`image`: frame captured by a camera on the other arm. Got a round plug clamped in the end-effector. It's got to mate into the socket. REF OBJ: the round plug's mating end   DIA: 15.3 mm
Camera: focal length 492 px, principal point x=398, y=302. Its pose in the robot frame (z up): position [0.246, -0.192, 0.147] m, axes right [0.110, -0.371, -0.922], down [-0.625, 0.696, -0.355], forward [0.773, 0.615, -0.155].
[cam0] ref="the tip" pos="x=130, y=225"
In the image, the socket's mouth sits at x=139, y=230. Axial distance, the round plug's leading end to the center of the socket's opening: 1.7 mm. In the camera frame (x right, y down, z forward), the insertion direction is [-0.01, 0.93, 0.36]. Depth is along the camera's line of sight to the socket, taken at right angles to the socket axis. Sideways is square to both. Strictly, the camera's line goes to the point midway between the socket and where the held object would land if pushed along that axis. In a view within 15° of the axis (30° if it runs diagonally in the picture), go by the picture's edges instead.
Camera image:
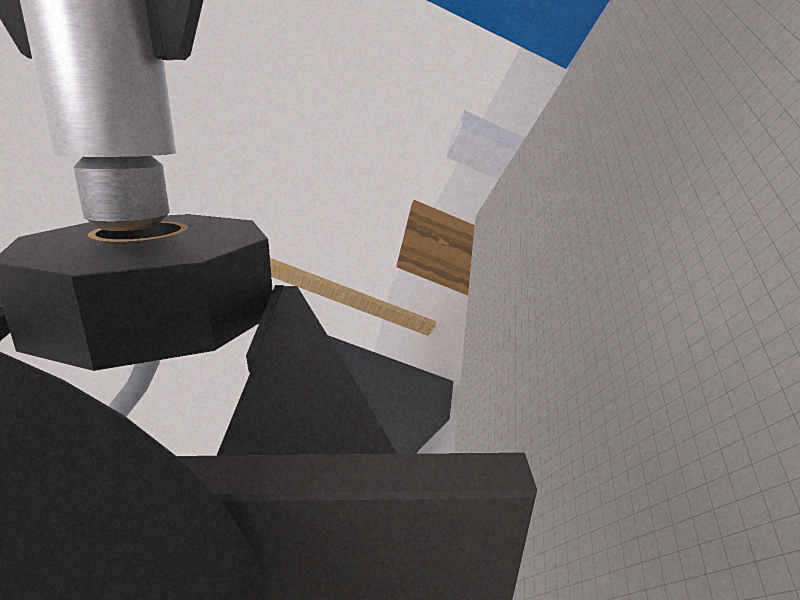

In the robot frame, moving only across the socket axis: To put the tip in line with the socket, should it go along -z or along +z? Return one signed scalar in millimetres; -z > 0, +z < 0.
+0.3
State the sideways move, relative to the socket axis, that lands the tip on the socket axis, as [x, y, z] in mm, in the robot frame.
[2.8, 0.8, -0.3]
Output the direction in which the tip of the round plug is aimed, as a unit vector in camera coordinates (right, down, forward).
[-0.01, 0.94, 0.34]
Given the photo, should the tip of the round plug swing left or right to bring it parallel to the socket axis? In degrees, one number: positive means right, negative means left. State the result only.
+1
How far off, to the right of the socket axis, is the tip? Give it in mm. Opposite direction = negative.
-1.6
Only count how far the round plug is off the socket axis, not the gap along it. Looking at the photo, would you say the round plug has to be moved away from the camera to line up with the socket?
Yes
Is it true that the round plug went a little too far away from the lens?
No
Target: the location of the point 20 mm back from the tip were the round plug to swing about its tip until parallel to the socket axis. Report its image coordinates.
x=110, y=120
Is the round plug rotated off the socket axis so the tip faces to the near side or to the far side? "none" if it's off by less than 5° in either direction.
none
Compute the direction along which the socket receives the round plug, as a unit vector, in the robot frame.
[-0.31, 0.87, -0.38]
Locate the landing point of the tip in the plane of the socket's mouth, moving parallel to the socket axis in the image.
x=131, y=233
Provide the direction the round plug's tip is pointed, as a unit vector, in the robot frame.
[-0.33, 0.87, -0.37]
